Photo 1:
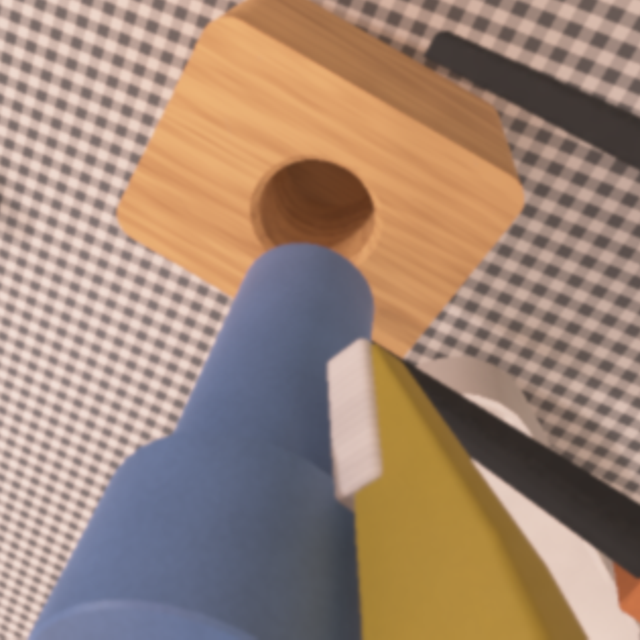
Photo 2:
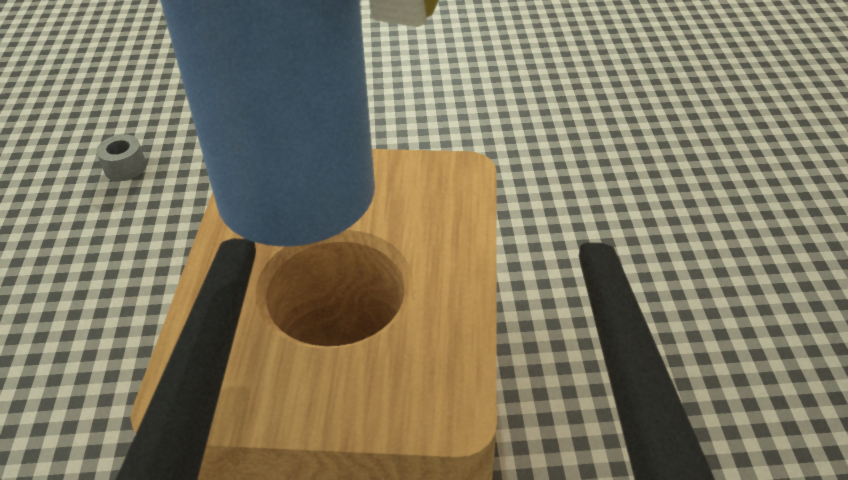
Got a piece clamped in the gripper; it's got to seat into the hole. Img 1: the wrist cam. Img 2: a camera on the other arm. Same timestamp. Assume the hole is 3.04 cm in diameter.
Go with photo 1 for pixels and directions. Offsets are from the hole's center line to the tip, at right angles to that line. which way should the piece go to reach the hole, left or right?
left
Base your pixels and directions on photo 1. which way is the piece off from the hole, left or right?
right
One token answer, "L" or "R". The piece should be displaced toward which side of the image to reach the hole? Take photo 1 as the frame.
L
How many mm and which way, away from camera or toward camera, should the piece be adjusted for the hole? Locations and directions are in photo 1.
4.5 mm toward the camera.
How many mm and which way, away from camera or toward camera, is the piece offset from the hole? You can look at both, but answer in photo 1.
4.5 mm away from the camera.
